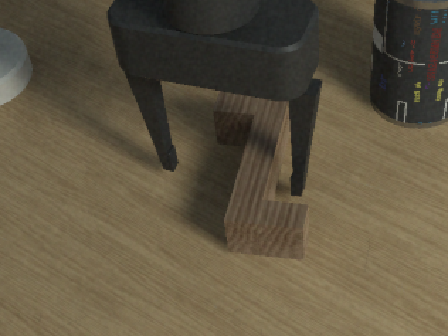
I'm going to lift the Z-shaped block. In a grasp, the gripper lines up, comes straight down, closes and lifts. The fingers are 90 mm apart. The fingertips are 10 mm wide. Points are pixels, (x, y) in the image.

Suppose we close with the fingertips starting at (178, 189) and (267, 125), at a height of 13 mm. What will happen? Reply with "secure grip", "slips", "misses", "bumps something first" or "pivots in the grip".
bumps something first
